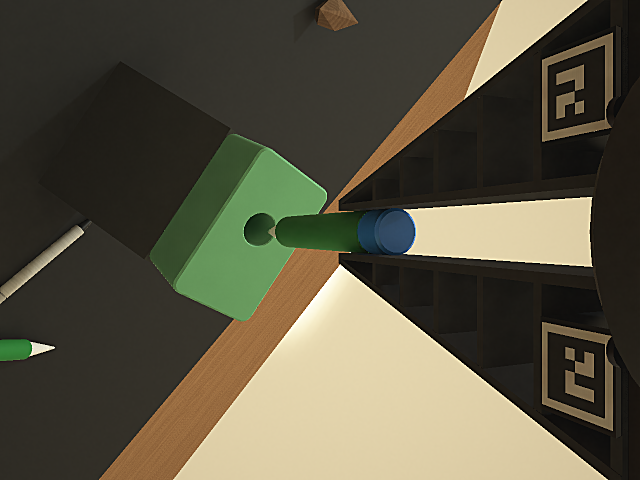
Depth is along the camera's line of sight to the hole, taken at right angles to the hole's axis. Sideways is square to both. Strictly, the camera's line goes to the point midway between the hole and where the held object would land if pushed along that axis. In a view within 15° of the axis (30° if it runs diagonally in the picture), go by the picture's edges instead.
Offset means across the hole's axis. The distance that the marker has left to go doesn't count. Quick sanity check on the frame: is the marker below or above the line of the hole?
Above

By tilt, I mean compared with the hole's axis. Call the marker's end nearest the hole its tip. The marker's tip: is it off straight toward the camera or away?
Away, by 19°.

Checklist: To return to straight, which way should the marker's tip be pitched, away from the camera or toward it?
The tip should be pitched 19° toward the camera.

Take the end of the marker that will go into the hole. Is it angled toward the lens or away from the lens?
Away from the lens

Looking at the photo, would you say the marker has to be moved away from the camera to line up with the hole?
Yes

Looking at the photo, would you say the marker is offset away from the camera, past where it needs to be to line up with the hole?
No

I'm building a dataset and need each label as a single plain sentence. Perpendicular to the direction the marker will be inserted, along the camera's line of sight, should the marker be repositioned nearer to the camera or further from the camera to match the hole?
It should be repositioned further from the camera.

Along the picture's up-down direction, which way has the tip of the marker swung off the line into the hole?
Downward

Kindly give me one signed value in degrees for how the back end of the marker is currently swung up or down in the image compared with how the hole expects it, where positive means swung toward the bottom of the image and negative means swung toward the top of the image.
-9°
